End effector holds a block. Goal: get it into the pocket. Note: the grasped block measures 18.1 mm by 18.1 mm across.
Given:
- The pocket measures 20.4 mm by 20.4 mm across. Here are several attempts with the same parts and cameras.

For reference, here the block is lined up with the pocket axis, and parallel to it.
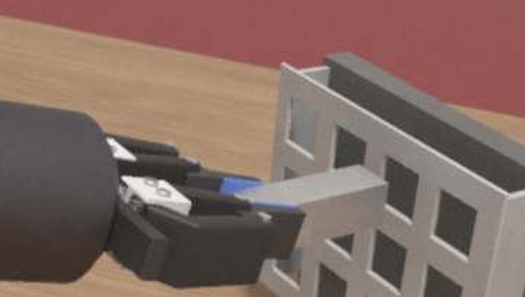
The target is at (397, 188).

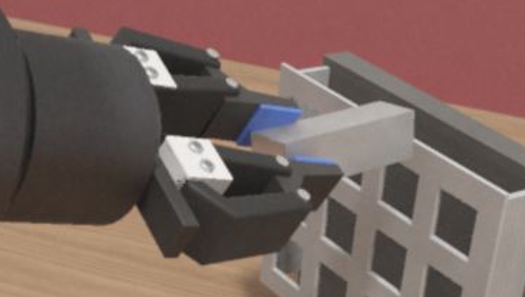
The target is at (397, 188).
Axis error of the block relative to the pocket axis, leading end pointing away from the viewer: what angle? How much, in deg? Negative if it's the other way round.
4
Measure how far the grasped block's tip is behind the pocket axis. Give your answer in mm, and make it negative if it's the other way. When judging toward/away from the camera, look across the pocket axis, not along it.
-16.0

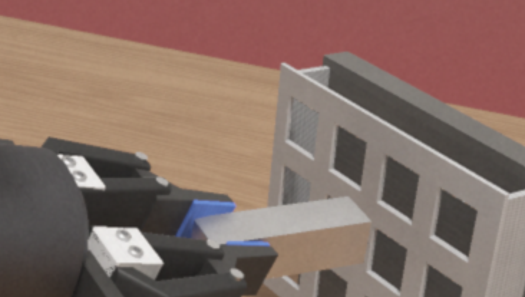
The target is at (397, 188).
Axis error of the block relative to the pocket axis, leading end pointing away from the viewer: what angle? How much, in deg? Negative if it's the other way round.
-8
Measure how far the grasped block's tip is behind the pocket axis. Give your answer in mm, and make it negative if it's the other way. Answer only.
-9.6

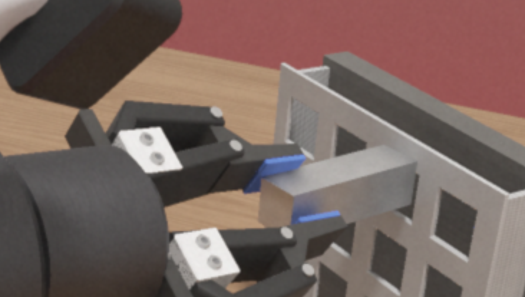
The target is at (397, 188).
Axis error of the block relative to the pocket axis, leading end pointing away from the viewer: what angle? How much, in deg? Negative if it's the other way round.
5
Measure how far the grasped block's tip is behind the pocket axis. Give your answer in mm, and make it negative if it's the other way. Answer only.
-3.7
